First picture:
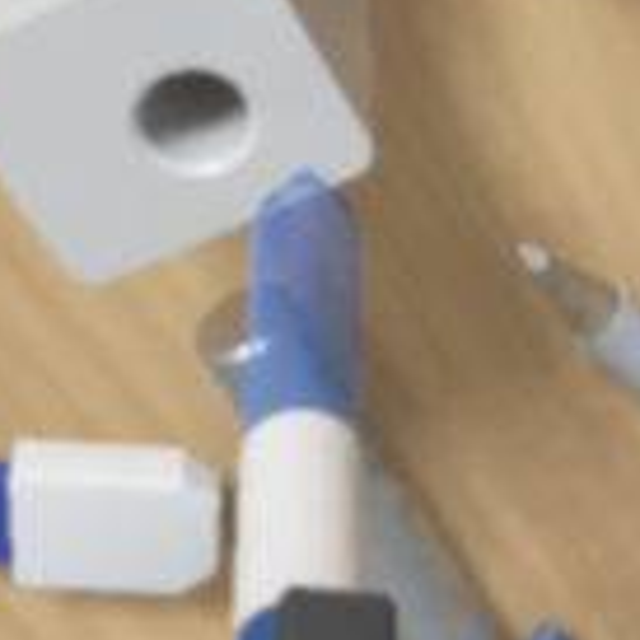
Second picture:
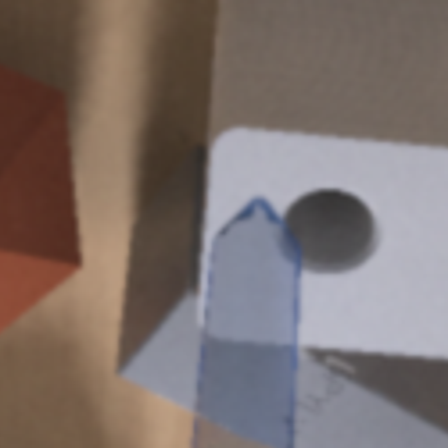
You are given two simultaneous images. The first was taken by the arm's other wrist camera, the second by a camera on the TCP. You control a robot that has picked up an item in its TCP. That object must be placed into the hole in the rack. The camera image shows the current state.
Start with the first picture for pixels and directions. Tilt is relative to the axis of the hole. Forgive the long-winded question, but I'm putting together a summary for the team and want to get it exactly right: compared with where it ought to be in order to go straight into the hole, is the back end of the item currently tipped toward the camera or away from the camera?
Toward
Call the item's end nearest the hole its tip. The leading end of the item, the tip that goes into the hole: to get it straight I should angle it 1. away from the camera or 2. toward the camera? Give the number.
2
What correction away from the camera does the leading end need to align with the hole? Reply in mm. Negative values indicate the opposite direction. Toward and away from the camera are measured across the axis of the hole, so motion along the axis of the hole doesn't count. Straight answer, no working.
-1.7
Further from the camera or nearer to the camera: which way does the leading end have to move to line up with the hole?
Nearer
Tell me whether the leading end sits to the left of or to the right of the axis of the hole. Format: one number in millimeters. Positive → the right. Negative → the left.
12.4
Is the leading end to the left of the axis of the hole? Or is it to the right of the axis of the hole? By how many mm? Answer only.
12.4 mm right
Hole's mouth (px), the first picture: (194, 122)
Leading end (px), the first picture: (306, 179)
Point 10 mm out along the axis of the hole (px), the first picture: (188, 175)
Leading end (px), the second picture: (259, 205)
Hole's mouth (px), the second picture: (328, 231)
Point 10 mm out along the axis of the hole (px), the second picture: (330, 278)
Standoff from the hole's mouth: 7.0 mm
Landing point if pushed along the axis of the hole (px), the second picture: (259, 173)
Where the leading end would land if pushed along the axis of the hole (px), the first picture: (307, 142)
